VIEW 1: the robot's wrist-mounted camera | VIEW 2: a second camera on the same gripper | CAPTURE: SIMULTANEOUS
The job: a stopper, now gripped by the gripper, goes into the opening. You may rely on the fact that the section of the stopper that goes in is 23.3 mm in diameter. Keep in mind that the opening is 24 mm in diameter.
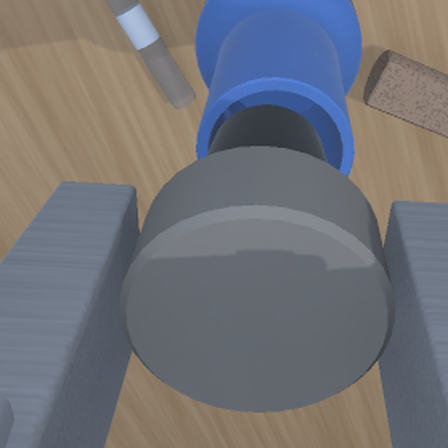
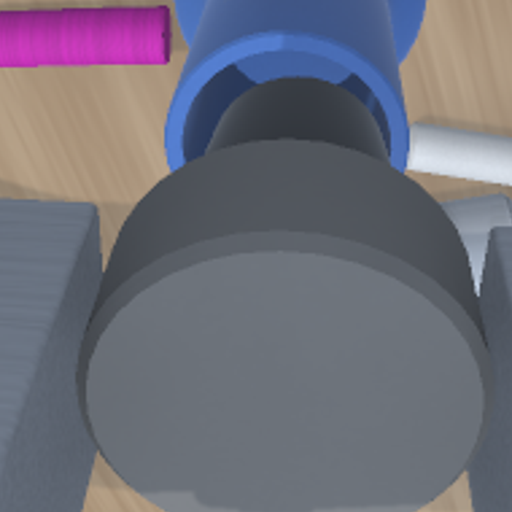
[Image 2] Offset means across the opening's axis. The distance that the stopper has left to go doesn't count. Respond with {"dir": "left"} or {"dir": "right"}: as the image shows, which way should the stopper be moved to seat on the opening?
{"dir": "left"}

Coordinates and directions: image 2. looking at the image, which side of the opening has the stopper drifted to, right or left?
right

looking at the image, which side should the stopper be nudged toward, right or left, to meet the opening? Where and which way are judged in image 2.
left
